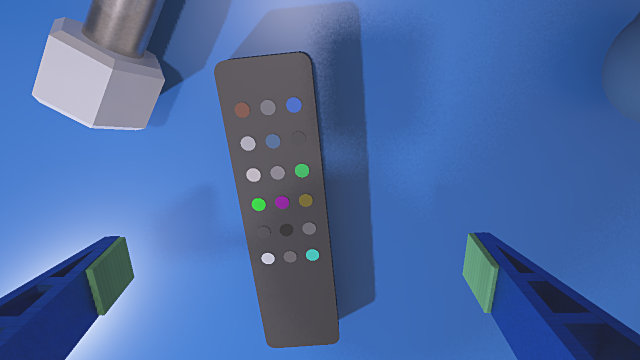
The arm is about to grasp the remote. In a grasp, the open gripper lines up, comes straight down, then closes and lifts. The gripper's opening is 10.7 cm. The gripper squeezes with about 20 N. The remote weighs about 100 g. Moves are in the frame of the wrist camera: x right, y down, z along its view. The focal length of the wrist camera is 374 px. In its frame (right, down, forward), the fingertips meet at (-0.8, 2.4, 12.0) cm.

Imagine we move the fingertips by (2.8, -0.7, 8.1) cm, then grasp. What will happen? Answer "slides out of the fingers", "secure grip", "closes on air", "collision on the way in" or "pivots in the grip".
collision on the way in
